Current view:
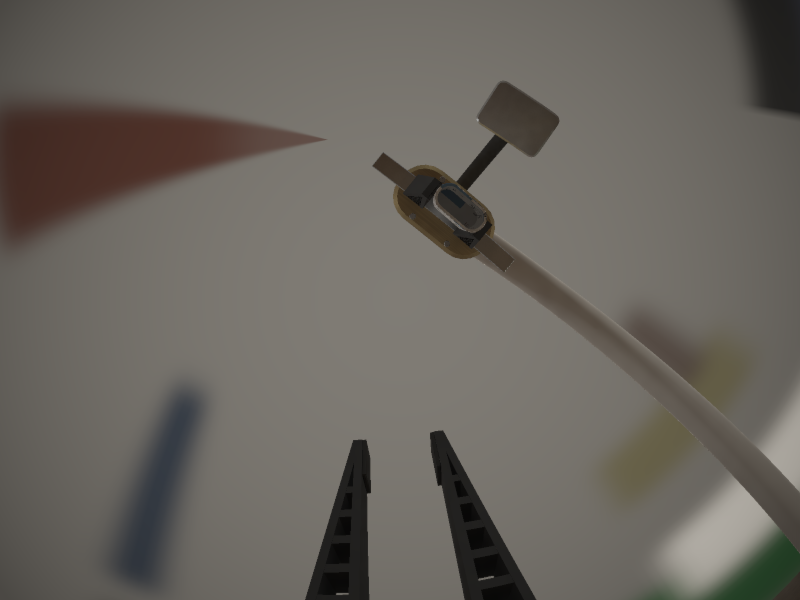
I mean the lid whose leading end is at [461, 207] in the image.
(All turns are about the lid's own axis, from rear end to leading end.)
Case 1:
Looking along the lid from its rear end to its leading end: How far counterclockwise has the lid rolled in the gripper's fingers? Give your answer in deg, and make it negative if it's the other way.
1.5

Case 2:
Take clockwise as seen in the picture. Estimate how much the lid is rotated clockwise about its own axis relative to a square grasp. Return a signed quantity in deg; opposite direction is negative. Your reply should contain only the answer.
1.5
